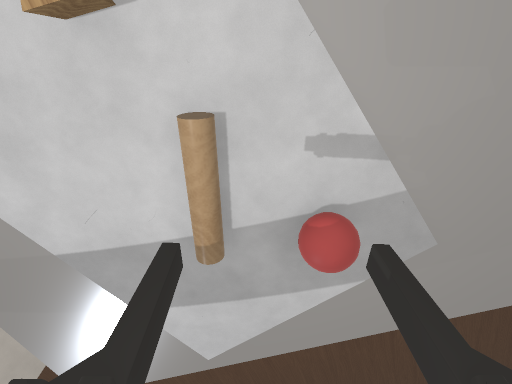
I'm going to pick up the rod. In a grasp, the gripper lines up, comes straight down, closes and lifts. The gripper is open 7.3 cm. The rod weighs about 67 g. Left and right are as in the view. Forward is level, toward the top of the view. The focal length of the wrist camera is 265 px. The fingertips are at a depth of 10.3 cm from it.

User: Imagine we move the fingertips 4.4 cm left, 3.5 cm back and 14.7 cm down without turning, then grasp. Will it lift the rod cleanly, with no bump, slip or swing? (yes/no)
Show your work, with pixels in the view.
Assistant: Open fingertips: (176, 179) and (254, 180)
Their height above the table: 1.5 cm
Way in: clear.
The fingers overlap it by 1.6 cm from their tips.
Width at the pads: 3.0 cm
Once gripped, the pads press on it head-on.
Weight: about 67 g
Center of mass: (204, 194), 1.6 cm horizontally from the middle of where it's gripped
The pads can hold that.
Answer: yes

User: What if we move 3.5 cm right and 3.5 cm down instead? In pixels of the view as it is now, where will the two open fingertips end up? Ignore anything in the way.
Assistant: (268, 208) and (411, 210)

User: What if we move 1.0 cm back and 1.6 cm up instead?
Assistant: (174, 309) and (381, 309)

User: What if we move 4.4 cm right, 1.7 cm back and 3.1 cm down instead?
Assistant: (284, 240) and (422, 241)

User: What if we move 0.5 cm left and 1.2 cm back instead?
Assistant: (173, 279) and (351, 279)

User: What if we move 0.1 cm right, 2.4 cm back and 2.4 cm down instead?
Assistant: (200, 259) and (342, 259)

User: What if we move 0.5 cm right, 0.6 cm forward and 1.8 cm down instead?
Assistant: (201, 216) and (366, 217)

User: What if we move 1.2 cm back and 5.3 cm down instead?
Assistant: (205, 210) and (329, 211)
